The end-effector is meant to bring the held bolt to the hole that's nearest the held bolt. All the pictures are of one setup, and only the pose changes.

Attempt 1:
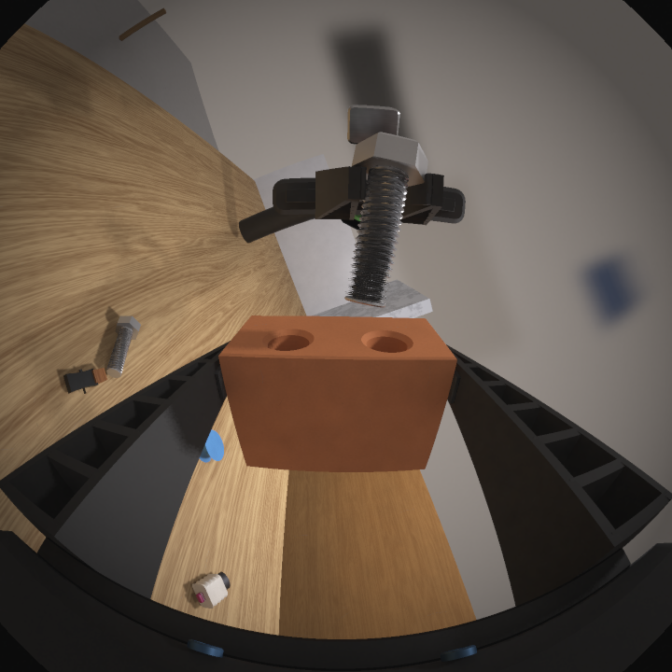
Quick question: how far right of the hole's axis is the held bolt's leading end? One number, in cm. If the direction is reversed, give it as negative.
-0.96
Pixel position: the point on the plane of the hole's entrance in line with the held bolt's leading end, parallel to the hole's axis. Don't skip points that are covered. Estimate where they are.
(362, 339)
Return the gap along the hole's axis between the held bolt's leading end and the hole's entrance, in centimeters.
1.48

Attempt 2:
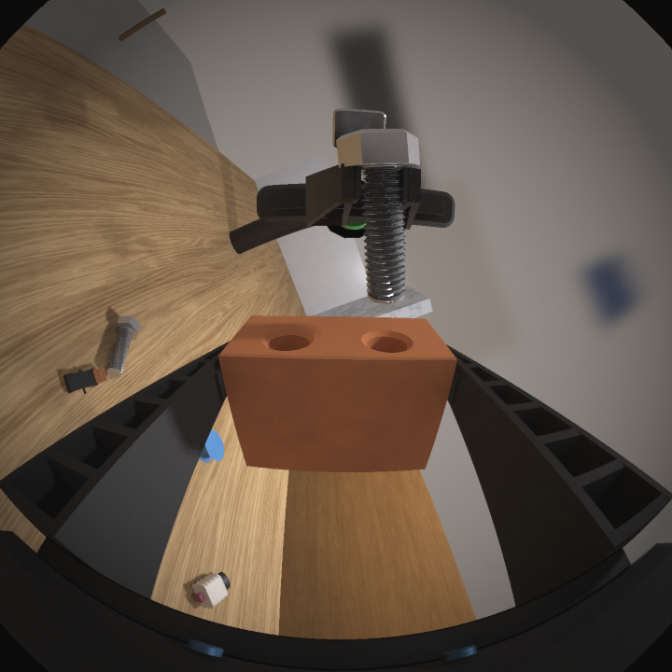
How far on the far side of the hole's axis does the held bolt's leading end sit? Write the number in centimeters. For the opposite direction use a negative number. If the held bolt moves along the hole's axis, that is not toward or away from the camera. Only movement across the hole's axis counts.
1.01
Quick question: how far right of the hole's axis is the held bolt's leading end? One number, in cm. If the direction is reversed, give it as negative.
-0.19
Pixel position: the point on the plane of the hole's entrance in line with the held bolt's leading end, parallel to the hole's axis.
(383, 330)
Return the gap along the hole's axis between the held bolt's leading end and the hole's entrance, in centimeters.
1.51

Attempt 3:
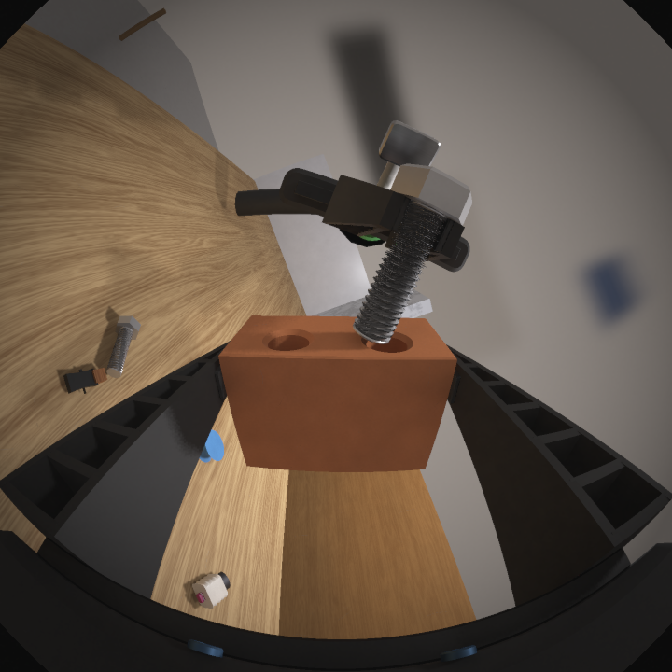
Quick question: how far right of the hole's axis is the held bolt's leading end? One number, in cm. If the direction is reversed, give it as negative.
-0.67
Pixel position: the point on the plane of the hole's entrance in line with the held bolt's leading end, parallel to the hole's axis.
(370, 340)
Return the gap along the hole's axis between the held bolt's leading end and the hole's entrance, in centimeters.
0.27

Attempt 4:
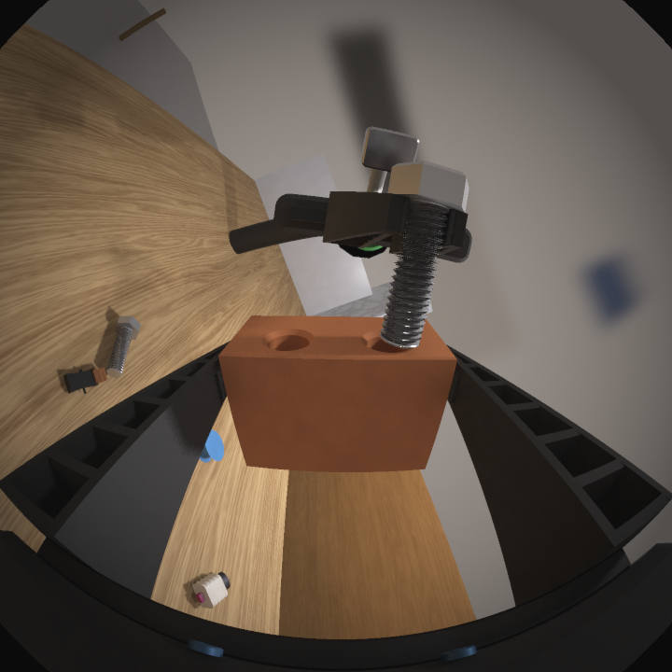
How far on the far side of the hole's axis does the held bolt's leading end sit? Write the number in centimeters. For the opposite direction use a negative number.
-0.29
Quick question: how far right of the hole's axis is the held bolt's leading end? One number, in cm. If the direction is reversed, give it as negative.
0.45
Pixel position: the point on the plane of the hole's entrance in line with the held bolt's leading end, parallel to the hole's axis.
(398, 344)
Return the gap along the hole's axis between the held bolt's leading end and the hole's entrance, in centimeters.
0.18

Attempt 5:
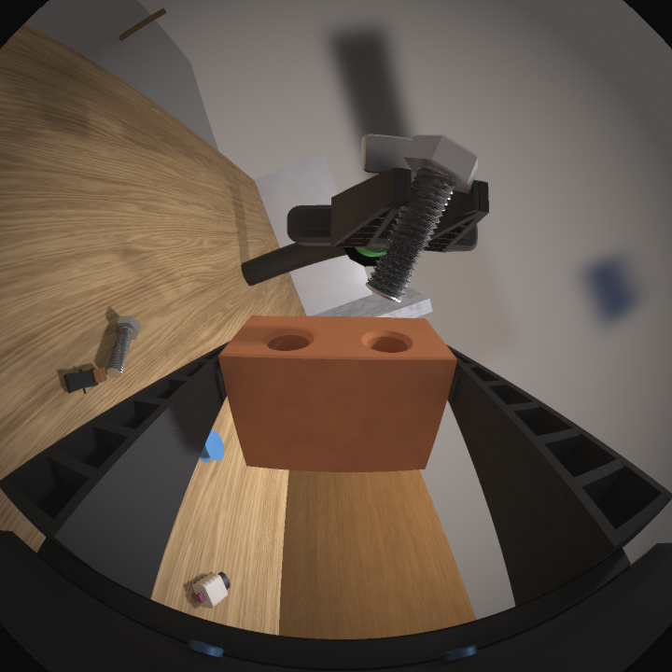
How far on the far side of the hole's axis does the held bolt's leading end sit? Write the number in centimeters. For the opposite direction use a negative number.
0.55
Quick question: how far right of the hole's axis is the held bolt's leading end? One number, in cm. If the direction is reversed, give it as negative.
-0.32
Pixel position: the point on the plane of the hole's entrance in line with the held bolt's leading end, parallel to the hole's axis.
(379, 334)
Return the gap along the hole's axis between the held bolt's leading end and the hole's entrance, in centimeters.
1.73
